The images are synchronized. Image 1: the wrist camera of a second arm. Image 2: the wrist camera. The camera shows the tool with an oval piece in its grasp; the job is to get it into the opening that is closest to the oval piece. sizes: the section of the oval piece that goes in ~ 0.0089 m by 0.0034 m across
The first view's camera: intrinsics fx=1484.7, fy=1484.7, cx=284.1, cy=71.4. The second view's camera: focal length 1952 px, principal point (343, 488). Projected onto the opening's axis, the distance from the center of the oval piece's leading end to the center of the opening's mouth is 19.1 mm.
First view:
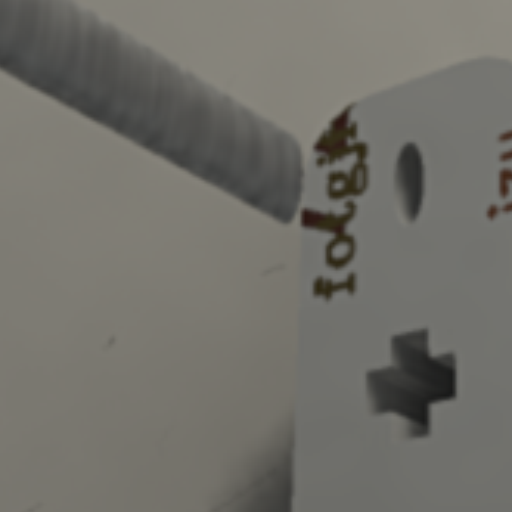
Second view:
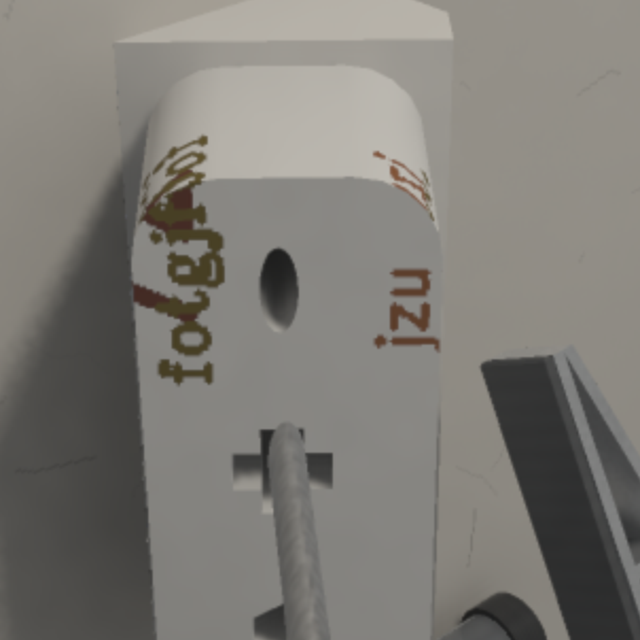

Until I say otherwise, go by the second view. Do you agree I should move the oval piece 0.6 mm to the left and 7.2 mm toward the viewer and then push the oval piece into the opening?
No. Tilt the oval piece's tail end 4° to the left, pivoting on its tip. Then make that move, and slide it straight in.
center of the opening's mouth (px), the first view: (408, 183)
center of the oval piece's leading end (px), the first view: (290, 180)
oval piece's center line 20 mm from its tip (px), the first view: (144, 95)
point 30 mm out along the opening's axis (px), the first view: (209, 64)
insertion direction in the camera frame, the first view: [0.64, 0.40, 0.65]
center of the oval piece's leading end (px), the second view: (286, 460)
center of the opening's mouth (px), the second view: (278, 290)
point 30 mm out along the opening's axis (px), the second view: (280, 459)
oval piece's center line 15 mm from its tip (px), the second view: (299, 560)
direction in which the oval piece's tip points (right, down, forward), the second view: [-0.09, -0.58, 0.81]
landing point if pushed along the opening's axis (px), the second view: (285, 355)
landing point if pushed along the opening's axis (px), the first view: (413, 247)
